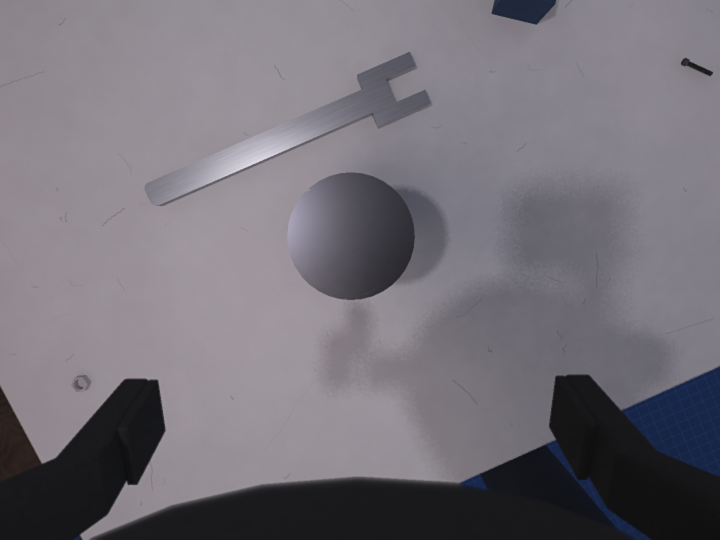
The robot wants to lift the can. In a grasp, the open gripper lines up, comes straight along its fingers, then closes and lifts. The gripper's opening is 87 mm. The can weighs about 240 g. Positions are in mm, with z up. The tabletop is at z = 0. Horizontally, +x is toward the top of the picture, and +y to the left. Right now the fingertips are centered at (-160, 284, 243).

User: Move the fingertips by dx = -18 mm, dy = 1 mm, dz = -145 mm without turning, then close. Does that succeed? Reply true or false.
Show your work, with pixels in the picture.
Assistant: Open fingertips: (265, 342) and (443, 340)
Their height above the table: 98 mm
Way in: clear.
Between the pads: nothing. They close 20 mm to the side of it.
Answer: false

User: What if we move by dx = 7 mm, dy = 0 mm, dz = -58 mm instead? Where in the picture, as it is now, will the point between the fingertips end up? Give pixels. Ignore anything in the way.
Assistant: (357, 322)

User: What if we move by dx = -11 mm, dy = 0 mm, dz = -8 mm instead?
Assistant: (357, 434)
